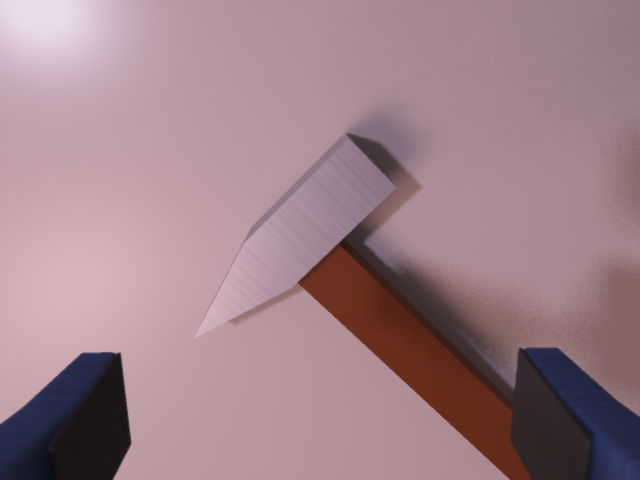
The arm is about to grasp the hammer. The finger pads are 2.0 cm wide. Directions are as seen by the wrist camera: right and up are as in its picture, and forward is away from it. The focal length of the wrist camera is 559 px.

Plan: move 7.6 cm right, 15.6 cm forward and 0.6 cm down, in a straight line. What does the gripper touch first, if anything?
The hammer

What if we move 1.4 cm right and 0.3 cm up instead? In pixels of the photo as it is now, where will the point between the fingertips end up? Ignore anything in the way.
(394, 383)

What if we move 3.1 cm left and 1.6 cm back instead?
(133, 424)

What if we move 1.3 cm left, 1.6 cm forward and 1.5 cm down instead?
(261, 442)
